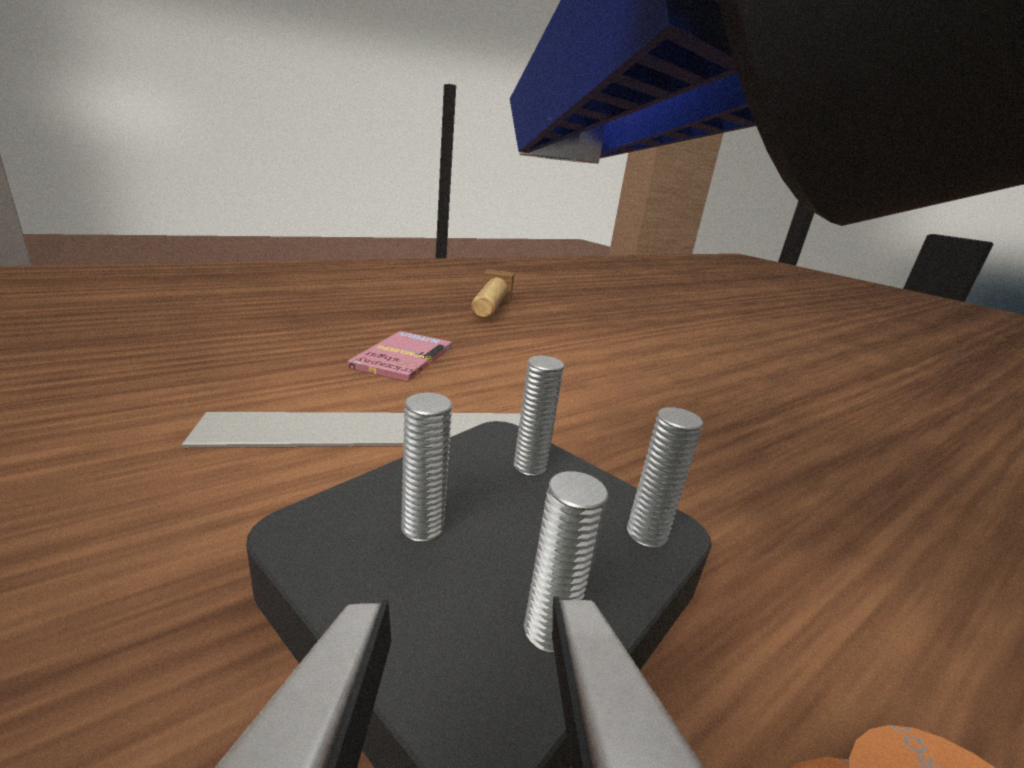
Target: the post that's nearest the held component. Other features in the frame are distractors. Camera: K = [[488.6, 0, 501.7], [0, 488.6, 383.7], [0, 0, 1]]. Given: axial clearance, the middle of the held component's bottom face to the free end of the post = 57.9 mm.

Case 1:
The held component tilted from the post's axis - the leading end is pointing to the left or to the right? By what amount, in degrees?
0.0°
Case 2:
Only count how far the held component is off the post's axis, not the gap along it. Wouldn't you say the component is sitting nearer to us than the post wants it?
No
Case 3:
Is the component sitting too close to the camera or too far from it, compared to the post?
Too far
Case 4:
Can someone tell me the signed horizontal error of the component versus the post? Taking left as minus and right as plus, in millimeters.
-5.0 mm
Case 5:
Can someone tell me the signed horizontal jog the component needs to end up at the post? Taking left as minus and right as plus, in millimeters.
+5.0 mm
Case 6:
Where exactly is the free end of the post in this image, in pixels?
(546, 362)
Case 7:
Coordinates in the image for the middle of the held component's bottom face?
(558, 159)
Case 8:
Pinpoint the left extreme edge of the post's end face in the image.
(528, 359)
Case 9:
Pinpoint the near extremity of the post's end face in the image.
(545, 368)
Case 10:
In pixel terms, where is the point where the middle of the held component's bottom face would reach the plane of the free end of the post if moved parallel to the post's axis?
(531, 355)
